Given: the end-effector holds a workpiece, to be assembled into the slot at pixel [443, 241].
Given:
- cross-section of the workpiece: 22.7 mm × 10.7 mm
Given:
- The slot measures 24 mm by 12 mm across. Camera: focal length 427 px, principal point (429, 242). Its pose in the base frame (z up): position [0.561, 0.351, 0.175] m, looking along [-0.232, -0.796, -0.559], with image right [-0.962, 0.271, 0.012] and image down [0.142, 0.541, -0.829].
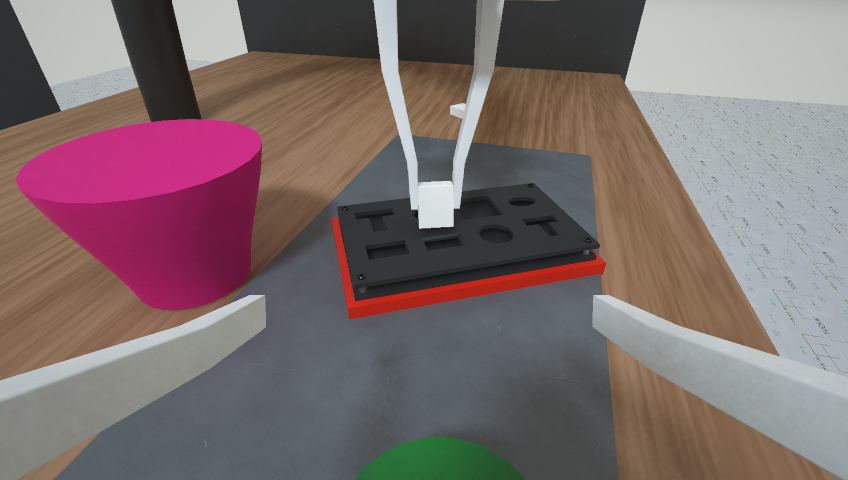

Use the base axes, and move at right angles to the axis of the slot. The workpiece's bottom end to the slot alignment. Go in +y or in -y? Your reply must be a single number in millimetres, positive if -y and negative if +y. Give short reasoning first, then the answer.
Move right ≈ 5.5 mm, along [-0.95, 0.31, 0.00]
Move away from the camera ≈ -13.6 mm, along [-0.31, -0.95, 0.00]
y: 5.5 × 0.31 + -13.6 × -0.95 = 14.6 mm
So: -14.6

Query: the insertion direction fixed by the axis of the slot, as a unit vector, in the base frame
[0.00, 0.00, -1.00]

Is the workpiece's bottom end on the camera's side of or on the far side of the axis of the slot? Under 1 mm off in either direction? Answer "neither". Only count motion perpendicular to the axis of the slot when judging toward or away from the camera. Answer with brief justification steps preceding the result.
Lower end at (435, 225), slot at (443, 241)
Gap along the axis ≈ 3.6 mm
Pushed straight in, it lands at (435, 229)
Its miss has a component of 11.2 px away from the camera
Scale that way ≈ 0.82 px/mm
Offset = 11.2 / 0.82 = 13.7 mm
So: far side

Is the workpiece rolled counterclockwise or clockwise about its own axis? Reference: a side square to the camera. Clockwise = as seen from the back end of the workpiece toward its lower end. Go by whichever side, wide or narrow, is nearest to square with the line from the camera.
counterclockwise

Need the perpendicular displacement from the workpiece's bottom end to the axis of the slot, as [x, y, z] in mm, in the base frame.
[-1.1, 14.7, 0.0]

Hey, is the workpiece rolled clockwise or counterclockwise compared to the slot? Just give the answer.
clockwise

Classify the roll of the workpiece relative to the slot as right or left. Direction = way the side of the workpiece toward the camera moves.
left

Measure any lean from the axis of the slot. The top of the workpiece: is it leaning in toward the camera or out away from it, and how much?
Out away from the camera, 11 degrees

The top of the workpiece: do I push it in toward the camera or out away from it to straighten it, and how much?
In toward the camera, 11 degrees

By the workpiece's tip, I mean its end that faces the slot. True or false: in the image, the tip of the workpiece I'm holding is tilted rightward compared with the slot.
True

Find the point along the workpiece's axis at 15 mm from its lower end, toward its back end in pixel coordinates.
(435, 204)

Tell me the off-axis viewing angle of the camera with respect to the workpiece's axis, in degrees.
69°

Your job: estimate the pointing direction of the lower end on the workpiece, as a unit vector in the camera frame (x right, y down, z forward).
[0.02, 0.92, 0.40]
